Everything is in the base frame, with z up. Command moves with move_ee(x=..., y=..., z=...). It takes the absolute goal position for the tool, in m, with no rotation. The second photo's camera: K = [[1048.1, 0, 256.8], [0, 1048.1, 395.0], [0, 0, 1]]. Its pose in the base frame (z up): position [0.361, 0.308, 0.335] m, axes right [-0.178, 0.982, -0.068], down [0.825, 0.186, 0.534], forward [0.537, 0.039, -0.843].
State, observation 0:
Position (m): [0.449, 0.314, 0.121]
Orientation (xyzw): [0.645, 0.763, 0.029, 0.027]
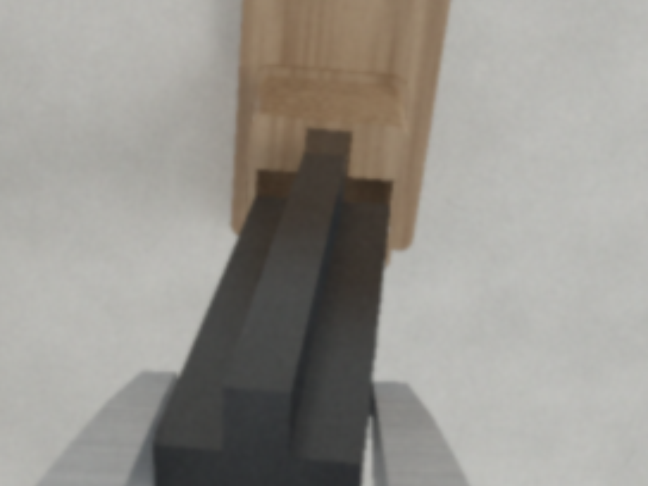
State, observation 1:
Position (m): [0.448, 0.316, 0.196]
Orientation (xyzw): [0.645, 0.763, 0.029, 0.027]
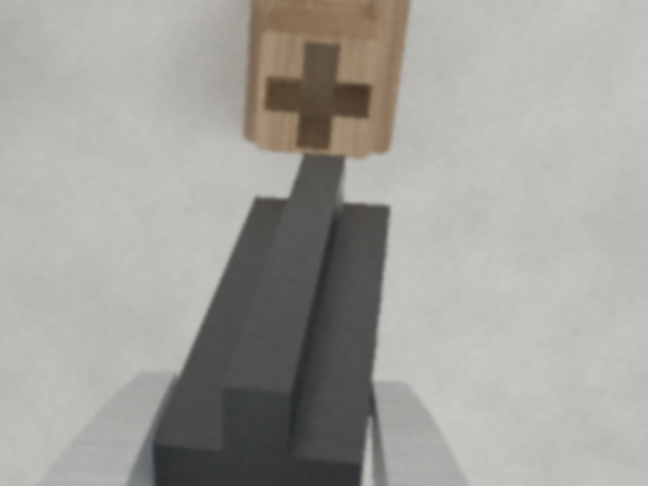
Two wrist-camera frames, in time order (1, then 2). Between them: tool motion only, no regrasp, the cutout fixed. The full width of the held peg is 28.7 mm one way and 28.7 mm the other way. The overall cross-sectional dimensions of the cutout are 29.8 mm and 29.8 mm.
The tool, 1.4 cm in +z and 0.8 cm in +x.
move_ee(x=0.456, y=0.316, z=0.210)
